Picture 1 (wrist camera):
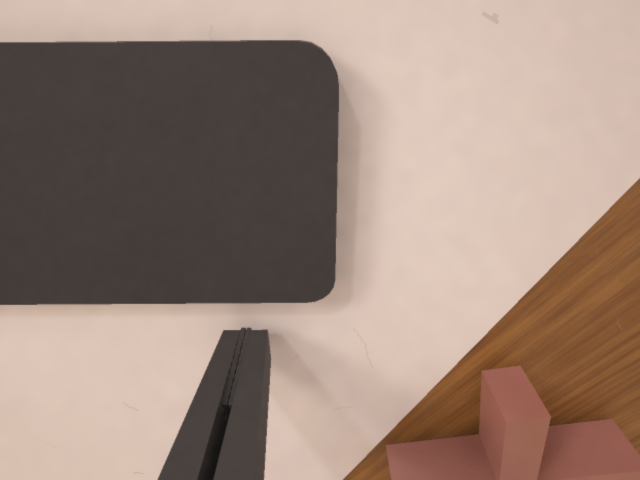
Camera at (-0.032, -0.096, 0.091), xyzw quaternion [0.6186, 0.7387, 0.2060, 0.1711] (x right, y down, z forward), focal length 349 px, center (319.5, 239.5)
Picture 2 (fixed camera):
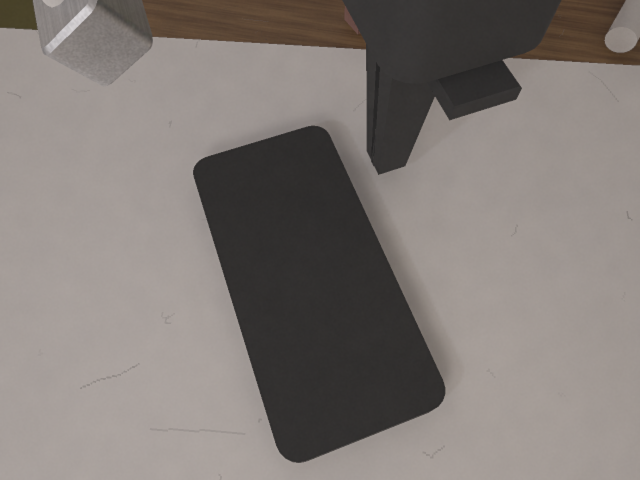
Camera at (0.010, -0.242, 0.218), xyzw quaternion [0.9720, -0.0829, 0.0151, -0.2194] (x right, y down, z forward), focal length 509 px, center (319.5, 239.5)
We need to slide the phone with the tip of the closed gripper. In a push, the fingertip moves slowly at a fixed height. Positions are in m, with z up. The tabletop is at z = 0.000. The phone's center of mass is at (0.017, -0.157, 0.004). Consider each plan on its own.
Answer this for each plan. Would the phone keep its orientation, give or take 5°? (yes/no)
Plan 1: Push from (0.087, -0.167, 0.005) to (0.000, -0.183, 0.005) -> no
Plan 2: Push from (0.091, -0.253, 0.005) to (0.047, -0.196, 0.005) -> yes
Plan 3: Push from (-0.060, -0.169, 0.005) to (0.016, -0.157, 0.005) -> yes
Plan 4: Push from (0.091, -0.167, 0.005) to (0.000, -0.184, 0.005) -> no
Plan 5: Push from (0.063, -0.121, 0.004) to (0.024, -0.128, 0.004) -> no
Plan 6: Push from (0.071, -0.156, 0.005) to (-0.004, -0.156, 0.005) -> yes
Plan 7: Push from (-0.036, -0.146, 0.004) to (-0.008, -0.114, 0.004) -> no
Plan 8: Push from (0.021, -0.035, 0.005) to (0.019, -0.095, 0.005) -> yes
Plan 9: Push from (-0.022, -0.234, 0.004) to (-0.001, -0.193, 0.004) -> no
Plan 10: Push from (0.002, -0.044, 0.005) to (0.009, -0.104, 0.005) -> yes
